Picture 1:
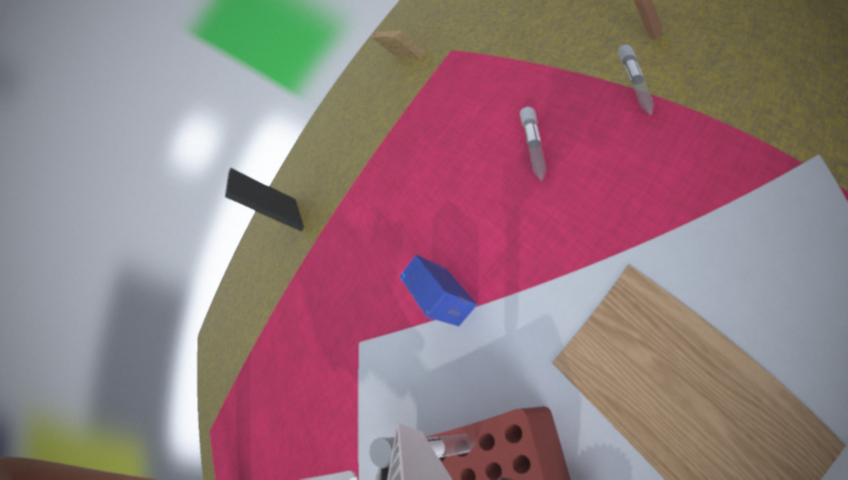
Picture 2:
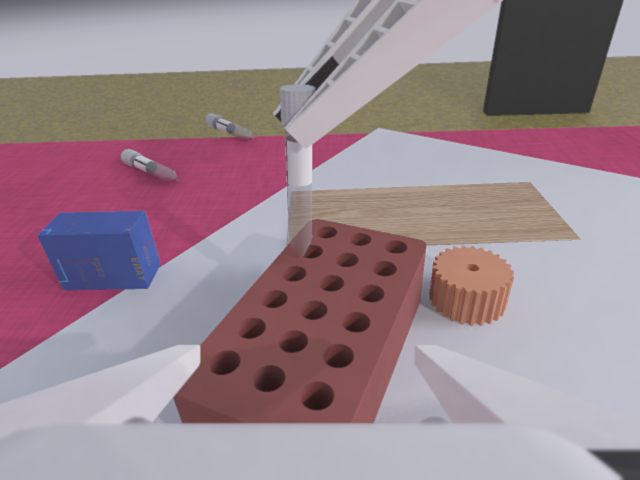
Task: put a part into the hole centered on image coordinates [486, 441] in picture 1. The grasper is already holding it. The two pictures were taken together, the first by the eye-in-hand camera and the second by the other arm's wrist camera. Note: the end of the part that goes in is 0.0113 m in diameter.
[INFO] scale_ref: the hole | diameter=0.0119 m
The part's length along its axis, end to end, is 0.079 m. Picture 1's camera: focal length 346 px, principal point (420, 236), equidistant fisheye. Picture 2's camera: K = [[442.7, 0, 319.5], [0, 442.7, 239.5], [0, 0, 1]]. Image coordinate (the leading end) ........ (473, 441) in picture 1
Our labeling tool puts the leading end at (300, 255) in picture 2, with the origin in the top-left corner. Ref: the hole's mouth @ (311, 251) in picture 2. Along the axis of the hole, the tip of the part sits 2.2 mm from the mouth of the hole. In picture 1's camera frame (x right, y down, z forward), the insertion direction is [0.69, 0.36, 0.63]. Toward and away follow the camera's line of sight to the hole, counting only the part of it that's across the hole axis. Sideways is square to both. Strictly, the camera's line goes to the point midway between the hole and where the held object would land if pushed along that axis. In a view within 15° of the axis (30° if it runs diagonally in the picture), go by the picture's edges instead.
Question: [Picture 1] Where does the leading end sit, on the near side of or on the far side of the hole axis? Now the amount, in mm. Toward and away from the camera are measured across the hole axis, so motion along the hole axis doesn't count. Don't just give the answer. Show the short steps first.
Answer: Picture 1: leading end at (473, 441), hole at (486, 441)
Picture 2: leading end at (300, 255), hole at (311, 251)
Let g be the gap along the axis, d the offset away from picture 1's camera, and s the offset downward in picture 1
s ≈ -1.4 mm
In picture 1 it looks 7.6 mm out along the axis: 0.55 g + 0.84 d = 7.6
In picture 2 it looks -1.6 mm out along the axis: 0.81 g - 0.49 d - 0.31 s = -1.6
Solving: g = 2.1 mm, d = 7.7 mm
So: 7.7 mm to the far side

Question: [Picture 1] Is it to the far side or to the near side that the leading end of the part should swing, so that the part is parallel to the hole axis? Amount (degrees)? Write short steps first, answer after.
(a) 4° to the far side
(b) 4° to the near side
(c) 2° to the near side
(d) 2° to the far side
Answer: If it were straight, the part would be seen about 35° from end-on
It's seen about 31° from end-on
Its rear end leans 35 - 31 = 4° to the near side, so its leading end points to the far side
So: b

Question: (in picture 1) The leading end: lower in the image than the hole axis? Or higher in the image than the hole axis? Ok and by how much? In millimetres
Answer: 1.4 mm higher
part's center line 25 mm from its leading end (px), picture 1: (450, 445)
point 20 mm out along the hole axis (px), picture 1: (467, 445)
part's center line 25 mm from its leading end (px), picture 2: (299, 209)
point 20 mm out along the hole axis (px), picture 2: (309, 217)
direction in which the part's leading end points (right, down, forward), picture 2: [-0.01, 0.86, 0.50]
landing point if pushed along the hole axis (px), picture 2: (301, 259)
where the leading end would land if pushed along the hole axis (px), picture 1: (475, 441)

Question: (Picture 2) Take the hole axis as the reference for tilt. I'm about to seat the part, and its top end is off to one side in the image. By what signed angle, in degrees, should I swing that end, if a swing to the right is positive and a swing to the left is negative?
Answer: -3°

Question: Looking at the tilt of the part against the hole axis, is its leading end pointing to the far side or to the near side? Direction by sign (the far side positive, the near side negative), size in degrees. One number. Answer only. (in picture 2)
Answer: -4

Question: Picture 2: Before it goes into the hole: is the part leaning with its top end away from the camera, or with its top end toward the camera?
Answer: away
